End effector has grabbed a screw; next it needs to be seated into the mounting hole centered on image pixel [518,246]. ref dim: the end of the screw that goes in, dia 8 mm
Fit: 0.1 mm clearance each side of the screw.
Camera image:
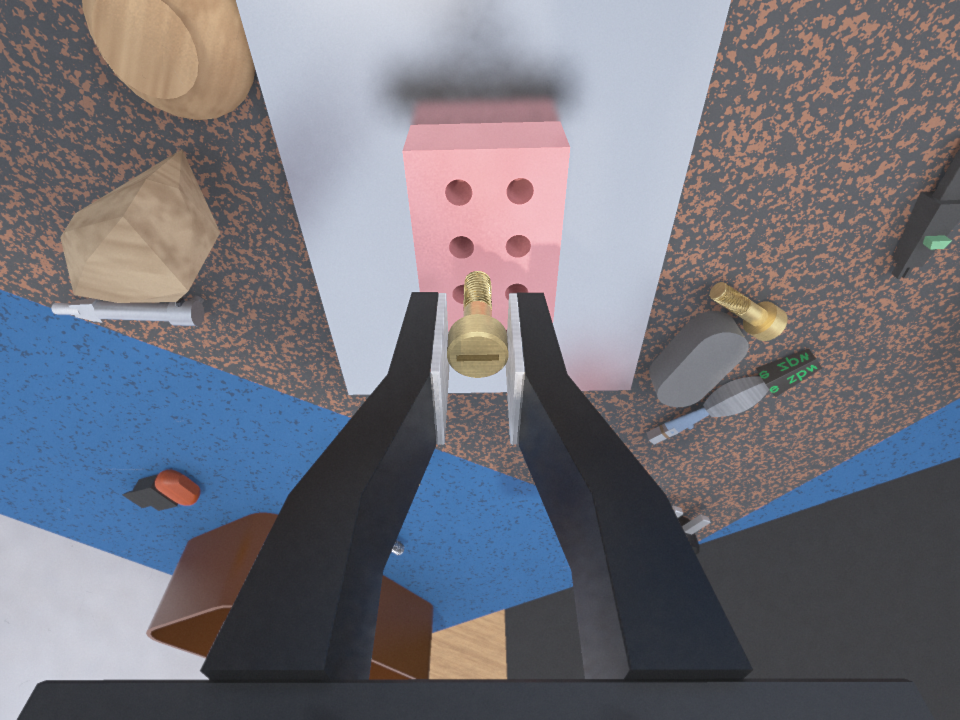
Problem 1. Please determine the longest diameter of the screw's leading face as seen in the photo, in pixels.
26
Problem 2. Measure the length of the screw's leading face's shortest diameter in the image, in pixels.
22
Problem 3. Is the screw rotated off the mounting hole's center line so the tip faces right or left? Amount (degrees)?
0 degrees
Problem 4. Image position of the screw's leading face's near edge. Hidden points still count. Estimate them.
(476, 270)
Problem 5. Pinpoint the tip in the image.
(477, 281)
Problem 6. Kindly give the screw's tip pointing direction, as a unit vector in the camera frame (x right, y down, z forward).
[0.00, -0.67, 0.74]
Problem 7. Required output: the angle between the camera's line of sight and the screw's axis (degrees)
33
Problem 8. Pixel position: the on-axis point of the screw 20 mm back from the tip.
(477, 323)
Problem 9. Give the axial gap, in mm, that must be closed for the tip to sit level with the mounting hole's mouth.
20.3 mm
